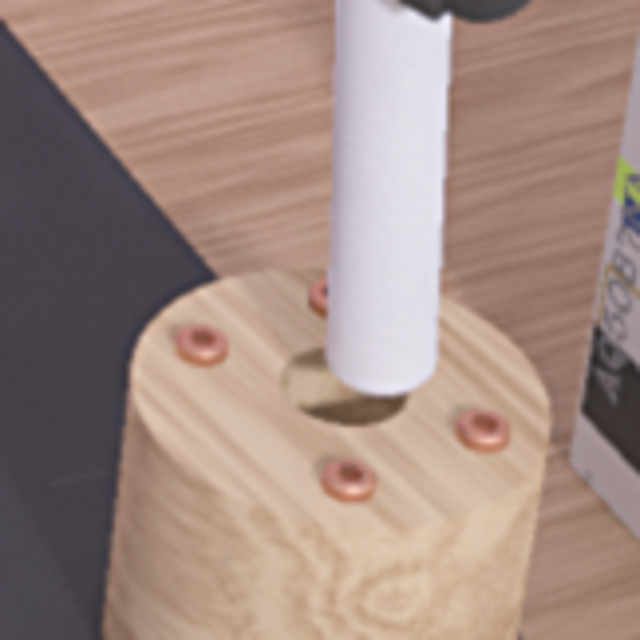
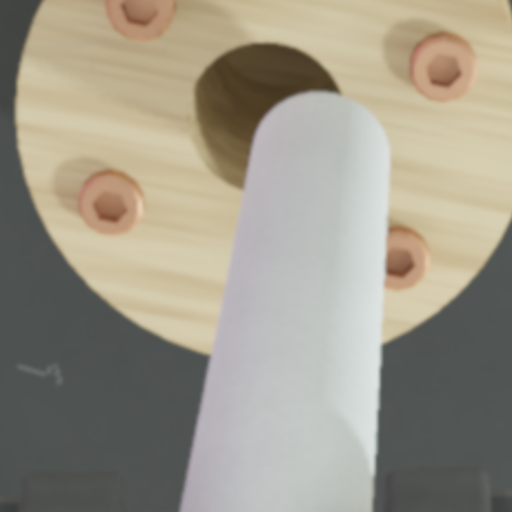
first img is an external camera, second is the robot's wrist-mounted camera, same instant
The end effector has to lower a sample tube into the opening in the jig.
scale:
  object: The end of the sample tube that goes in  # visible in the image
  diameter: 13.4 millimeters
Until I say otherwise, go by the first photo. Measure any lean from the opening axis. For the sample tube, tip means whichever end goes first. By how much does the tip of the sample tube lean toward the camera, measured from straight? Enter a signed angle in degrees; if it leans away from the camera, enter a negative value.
-3°
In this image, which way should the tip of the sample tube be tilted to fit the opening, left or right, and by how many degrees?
Left, 5 degrees
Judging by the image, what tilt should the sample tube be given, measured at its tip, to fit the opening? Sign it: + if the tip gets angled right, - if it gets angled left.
-5°
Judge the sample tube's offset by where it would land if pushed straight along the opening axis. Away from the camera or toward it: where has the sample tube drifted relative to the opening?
Toward it
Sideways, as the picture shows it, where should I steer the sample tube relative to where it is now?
Further left
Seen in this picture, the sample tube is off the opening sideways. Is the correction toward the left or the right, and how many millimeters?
Toward the left, 4.1 mm
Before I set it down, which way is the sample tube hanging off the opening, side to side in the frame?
Right
